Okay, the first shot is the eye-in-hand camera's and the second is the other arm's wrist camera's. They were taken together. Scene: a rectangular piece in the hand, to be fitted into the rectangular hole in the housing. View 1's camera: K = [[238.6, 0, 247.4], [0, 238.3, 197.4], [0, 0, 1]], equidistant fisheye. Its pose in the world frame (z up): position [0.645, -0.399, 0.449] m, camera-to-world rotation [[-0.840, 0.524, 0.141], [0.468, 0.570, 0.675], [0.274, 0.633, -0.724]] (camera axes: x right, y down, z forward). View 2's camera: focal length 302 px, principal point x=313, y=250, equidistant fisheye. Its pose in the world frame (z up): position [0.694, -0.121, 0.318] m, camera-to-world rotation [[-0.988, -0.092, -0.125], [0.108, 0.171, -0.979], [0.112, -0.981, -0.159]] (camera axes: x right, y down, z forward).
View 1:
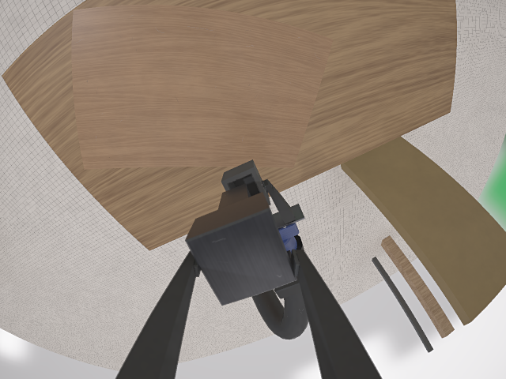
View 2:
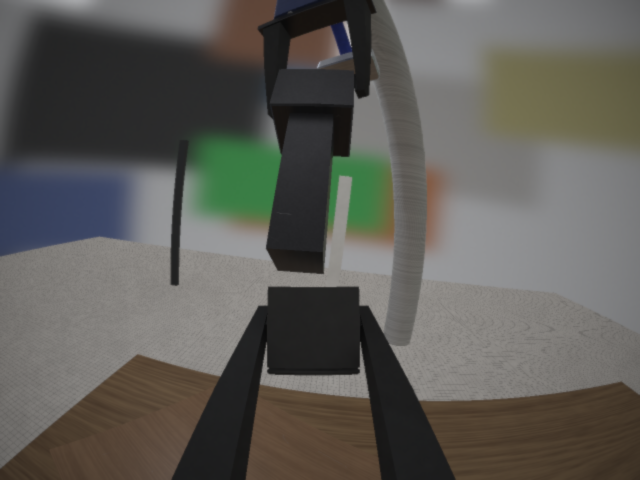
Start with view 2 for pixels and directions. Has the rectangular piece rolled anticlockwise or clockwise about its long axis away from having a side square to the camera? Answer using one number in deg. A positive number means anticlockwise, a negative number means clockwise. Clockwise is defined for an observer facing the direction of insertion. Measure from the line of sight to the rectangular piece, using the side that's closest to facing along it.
-7
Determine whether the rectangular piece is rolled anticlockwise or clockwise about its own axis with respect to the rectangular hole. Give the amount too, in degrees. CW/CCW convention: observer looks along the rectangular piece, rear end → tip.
clockwise, 3°
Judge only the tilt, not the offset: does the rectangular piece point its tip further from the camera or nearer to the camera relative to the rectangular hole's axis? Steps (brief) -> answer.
Tip at x=297, y=262
50 mm back along its center line: x=308, y=169
If it were straight, that would be at x=299, y=163
The difference has a component of 5.3 px further from the camera
At about 0.98 px/mm, that's 5.3 / 0.98 = 5.4 mm
Its rear end leans asin(5.4 / 50) = 6° that way, so its tip points nearer to the camera
Final answer: nearer
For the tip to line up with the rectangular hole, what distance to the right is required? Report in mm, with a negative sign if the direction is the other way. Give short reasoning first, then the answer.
Tip at x=297, y=262, rectangular hole at x=313, y=292
Gap along the axis ≈ 13.3 mm
Pushed straight in, it lands at x=297, y=292
Its miss has a component of 16.2 px to the left
Scale that way ≈ 2.29 px/mm
Offset = 16.2 / 2.29 = 7.1 mm
Final answer: 7.1
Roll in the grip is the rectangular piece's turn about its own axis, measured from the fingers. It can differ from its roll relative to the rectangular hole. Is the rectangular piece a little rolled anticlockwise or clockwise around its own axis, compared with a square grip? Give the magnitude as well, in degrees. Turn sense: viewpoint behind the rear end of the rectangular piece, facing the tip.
anticlockwise, 21°
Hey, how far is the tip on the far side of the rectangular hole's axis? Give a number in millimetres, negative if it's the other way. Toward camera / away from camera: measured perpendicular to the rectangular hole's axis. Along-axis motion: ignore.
-1.5
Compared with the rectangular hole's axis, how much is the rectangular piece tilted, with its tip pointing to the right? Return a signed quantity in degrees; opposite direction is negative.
-5
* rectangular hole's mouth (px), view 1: x=246, y=193
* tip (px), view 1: x=240, y=203
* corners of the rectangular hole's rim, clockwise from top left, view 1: x=228, y=184, x=251, y=174, x=264, y=202, x=242, y=211
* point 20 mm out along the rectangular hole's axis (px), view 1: x=246, y=201
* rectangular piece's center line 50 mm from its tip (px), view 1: x=241, y=221
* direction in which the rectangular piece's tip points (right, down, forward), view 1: [-0.04, -0.25, 0.97]
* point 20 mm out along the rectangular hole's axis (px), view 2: x=313, y=248
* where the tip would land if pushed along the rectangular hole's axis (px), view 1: x=240, y=197
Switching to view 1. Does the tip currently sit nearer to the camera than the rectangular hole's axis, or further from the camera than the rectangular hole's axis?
further
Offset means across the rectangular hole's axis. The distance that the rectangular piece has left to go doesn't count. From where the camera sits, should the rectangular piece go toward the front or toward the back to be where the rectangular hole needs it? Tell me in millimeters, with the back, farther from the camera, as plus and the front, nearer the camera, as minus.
-4.6 mm
